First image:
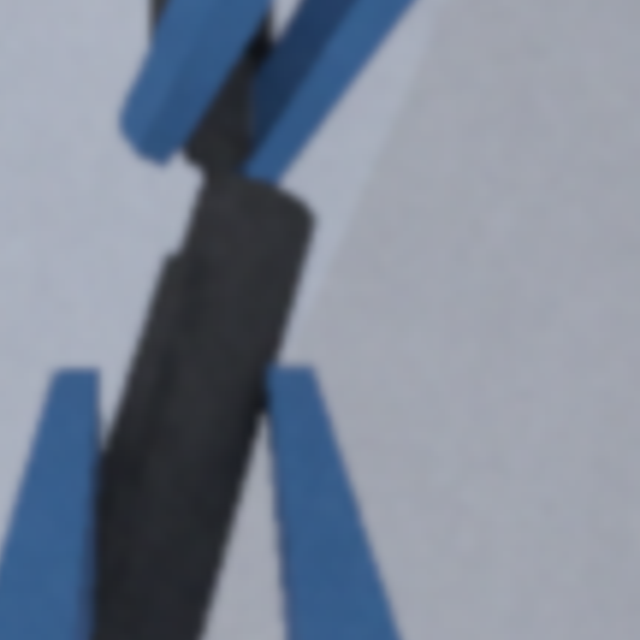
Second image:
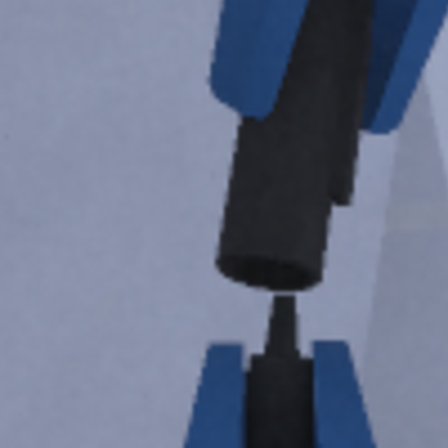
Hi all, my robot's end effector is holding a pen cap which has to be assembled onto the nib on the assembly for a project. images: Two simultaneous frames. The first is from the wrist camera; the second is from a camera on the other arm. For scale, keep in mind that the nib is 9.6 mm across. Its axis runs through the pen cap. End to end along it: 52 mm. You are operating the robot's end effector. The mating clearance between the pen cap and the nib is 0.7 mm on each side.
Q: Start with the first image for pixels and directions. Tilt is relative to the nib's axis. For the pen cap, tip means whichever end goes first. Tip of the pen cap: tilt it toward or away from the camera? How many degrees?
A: Away, 13°

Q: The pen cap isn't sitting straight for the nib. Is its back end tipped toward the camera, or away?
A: Away

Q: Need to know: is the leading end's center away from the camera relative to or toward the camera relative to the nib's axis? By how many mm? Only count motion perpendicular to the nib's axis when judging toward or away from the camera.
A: Toward, 1.8 mm

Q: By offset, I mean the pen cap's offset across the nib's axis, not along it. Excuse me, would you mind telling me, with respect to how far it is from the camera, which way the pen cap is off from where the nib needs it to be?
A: Too near the camera

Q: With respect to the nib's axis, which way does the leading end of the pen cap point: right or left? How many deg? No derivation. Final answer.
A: Right, 17 deg

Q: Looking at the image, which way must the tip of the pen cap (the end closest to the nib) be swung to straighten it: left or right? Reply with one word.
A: left

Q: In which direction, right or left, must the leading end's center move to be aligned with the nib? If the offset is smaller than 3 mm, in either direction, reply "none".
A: Left

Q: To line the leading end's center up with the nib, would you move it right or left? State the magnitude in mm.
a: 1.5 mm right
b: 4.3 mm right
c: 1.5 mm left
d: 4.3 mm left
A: d
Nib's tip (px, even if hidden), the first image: [217, 202]
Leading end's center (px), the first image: [257, 207]
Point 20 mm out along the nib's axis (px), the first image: [222, 346]
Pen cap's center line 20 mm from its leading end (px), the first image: [209, 370]
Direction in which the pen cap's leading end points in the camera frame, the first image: [0.26, -0.88, 0.40]
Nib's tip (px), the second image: [284, 293]
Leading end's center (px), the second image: [268, 274]
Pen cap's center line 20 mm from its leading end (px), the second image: [289, 134]
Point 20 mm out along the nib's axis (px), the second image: [292, 141]
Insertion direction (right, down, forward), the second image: [-0.05, 1.00, 0.02]
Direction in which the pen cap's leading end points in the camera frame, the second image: [-0.13, 0.93, -0.33]
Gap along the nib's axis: 2.5 mm
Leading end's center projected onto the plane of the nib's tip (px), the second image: [267, 294]
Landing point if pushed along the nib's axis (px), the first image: [256, 190]
